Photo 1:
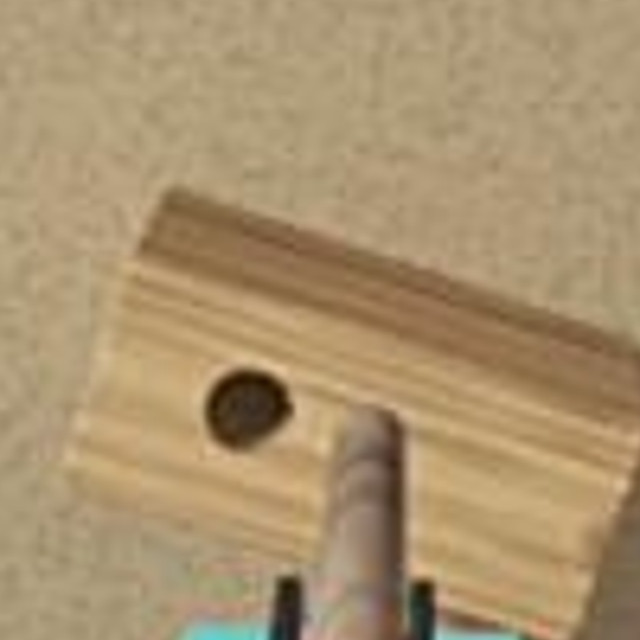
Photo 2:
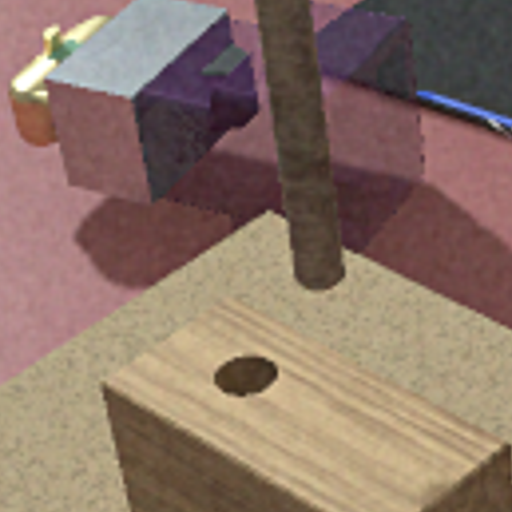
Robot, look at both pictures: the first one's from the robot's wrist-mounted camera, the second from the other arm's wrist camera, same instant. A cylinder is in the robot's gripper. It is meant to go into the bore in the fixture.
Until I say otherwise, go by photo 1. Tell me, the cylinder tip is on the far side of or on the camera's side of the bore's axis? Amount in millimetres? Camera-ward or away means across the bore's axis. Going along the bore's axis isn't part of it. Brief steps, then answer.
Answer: Photo 1: tip at (370, 435), bore at (248, 411)
Photo 2: tip at (320, 281), bore at (246, 375)
Let g be the gap along the axis, d the offset away from photo 1's camera, and s the offset to the right in photo 1
s ≈ 8.3 mm
In photo 1 it looks -0.3 mm out along the axis: 0.3 g + 0.95 d - 0.08 s = -0.3
In photo 2 it looks 7.5 mm out along the axis: 0.79 g - 0.45 d - 0.42 s = 7.5
Solving: g = 12.0 mm, d = -3.4 mm
=> 3.4 mm to the camera's side
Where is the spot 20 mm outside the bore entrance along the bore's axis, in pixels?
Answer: (224, 507)
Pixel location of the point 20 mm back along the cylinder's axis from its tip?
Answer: (363, 542)
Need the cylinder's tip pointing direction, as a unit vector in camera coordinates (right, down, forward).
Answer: [-0.02, -0.17, 0.99]
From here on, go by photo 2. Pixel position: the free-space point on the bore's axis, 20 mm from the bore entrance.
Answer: (215, 207)
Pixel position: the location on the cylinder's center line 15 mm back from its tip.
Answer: (302, 146)
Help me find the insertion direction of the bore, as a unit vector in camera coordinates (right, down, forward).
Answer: [0.06, 0.76, 0.64]
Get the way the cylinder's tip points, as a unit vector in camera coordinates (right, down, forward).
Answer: [0.06, 0.77, 0.64]
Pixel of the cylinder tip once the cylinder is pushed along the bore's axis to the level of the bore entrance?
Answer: (335, 380)
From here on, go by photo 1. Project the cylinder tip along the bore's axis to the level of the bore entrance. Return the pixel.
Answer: (373, 383)
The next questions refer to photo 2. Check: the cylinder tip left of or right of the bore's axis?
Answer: right
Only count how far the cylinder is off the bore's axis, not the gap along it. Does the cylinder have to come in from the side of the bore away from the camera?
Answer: No
